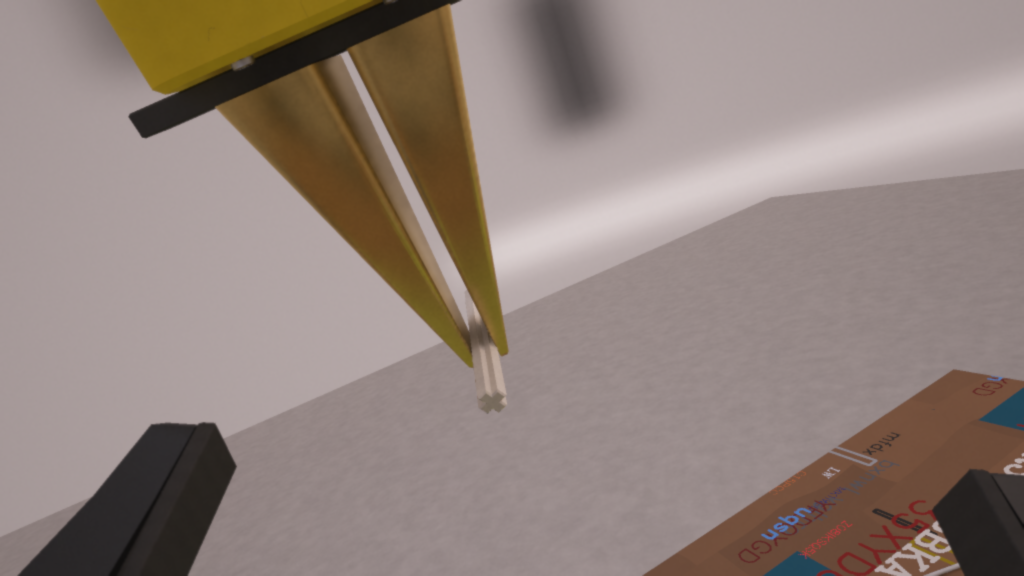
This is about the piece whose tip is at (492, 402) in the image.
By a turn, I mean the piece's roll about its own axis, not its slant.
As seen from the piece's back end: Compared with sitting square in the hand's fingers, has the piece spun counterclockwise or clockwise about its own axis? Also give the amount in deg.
Clockwise, 26°

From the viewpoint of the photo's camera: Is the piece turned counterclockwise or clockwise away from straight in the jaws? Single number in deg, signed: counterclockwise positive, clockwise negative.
26

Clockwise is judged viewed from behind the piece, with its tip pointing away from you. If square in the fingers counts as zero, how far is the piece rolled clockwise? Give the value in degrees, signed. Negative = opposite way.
26
